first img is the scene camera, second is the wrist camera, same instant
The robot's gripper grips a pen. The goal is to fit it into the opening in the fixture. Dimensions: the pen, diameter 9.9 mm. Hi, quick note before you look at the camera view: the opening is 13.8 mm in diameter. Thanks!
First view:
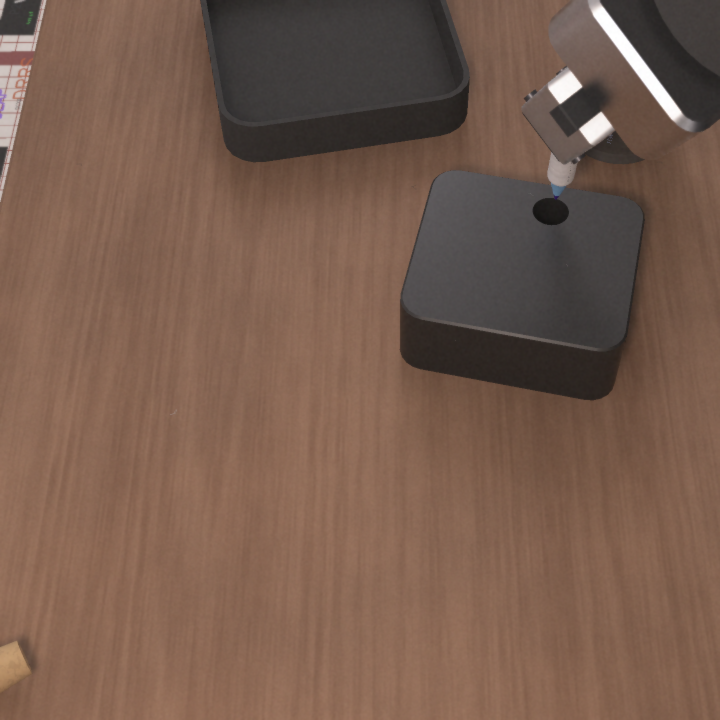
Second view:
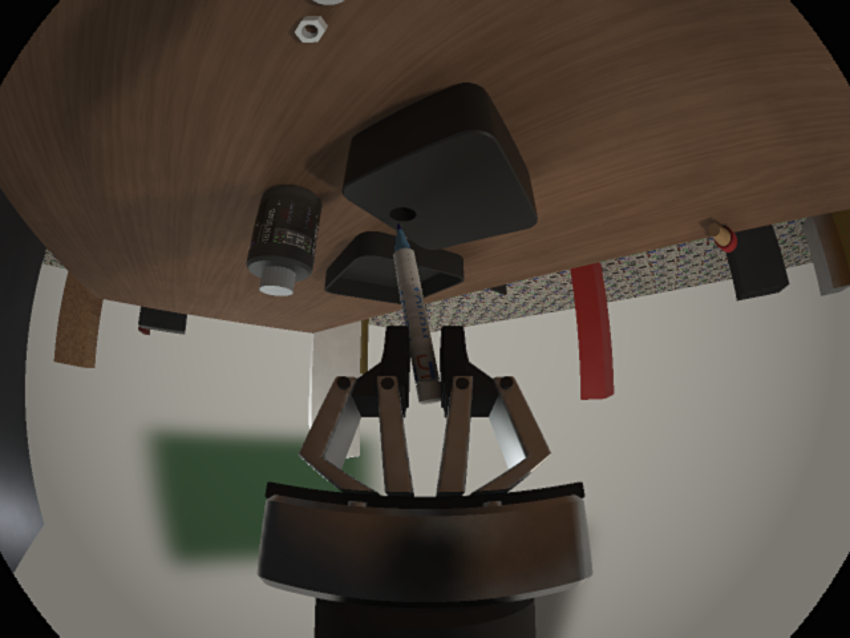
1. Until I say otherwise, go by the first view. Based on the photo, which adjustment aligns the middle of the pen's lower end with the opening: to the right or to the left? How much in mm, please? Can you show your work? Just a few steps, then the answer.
Leading end at (555, 198), opening at (550, 211)
Gap along the axis ≈ 5.4 mm
Pushed straight in, it lands at (554, 208)
Its miss has a component of 3.0 px to the right
Scale that way ≈ 2.64 px/mm
Offset = 3.0 / 2.64 = 1.1 mm
=> 1.1 mm left
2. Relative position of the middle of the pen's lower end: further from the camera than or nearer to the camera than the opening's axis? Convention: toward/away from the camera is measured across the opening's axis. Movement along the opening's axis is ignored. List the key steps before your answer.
The first view: leading end at (555, 198), opening at (550, 211)
The second view: leading end at (398, 224), opening at (403, 214)
Let g be the gap along the axis, d the offset away from the first view's camera, and s the offset to the right in the first view
s ≈ 1.1 mm
In the first view it looks 5.1 mm out along the axis: 0.66 g + 0.75 d = 5.1
In the second view it looks -2.2 mm across the axis (right is positive): -0.78 d - 0.63 s = -2.2
Solving: g = 5.5 mm, d = 1.9 mm
=> Further
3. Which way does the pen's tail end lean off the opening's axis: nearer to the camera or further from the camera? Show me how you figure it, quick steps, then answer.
If it were straight, the pen would be seen about 42° from end-on
It's seen about 28° from end-on
Its tail end leans 42 - 28 = 14° nearer to the camera, so its leading end points further from the camera
=> Nearer
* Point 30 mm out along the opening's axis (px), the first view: (559, 156)
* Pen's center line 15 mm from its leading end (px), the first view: (559, 179)
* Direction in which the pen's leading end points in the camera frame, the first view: [0.04, 0.35, 0.93]
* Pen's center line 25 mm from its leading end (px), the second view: (405, 265)
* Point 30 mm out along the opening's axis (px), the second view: (401, 268)
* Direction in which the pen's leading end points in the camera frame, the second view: [-0.18, -0.92, 0.35]
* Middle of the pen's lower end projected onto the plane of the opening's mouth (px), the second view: (398, 214)
